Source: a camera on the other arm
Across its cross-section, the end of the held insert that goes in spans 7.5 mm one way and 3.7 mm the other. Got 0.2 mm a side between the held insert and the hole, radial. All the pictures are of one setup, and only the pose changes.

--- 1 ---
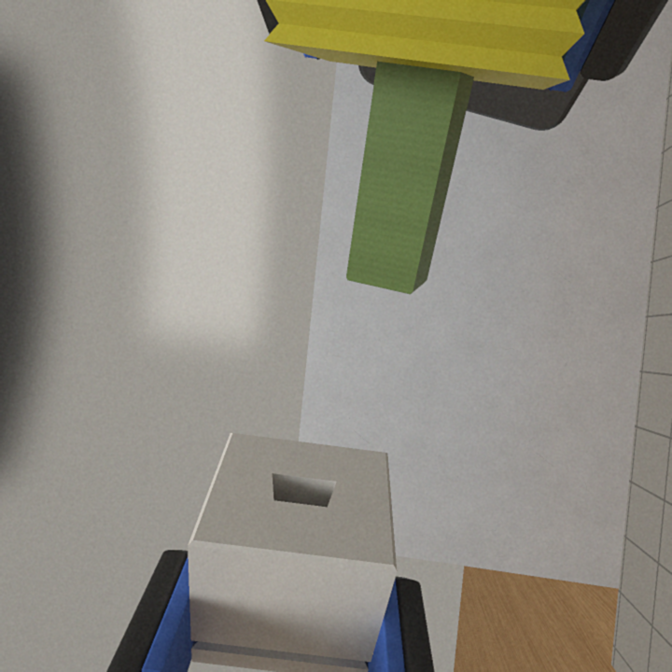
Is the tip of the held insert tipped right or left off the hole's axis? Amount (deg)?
0°

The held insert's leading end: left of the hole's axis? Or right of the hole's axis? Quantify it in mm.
4.8 mm right
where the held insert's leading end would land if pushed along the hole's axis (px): (341, 505)
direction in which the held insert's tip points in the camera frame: [-0.13, 0.88, 0.47]

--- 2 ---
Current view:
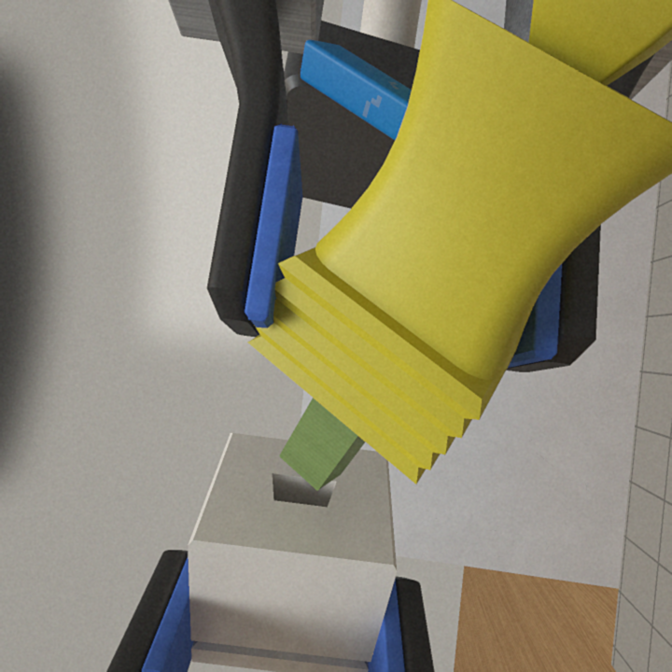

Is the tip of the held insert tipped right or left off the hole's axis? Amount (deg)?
16° left

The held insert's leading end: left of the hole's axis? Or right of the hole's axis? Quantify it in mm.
0.1 mm right
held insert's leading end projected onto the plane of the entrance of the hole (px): (303, 489)
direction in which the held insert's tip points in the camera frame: [-0.39, 0.70, 0.60]

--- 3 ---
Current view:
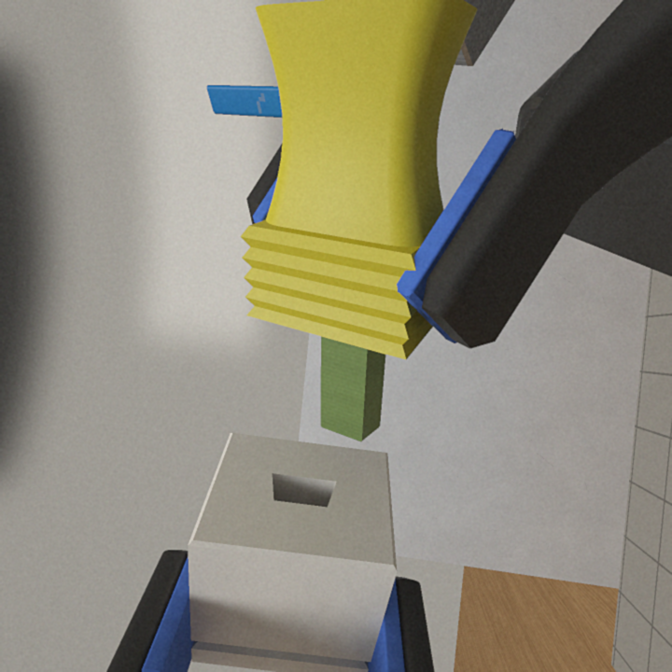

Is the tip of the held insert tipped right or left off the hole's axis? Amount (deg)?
6° right

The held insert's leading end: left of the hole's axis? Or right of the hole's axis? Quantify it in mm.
4.4 mm right
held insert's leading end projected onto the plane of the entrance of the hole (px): (342, 455)
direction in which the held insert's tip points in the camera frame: [-0.02, 0.88, 0.47]

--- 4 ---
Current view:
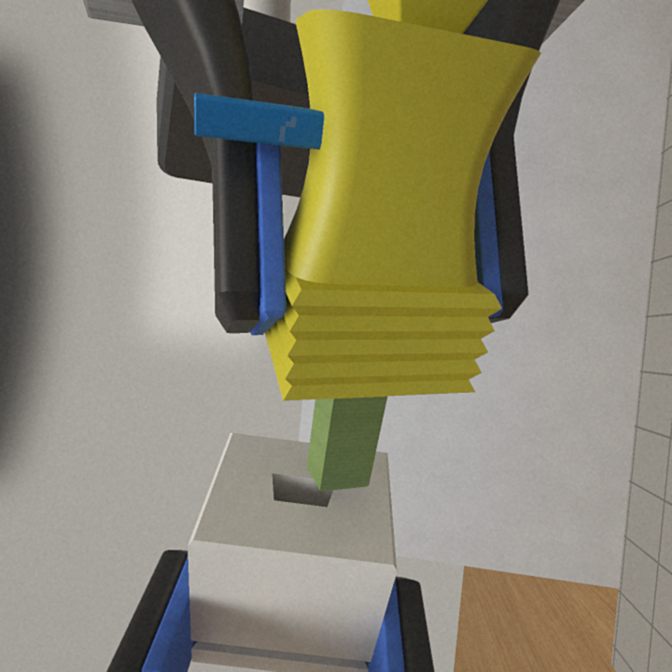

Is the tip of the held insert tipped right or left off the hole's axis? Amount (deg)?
0°

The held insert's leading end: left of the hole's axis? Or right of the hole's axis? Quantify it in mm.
4.2 mm right
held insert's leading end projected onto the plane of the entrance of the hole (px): (337, 494)
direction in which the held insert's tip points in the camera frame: [-0.13, 0.89, 0.44]
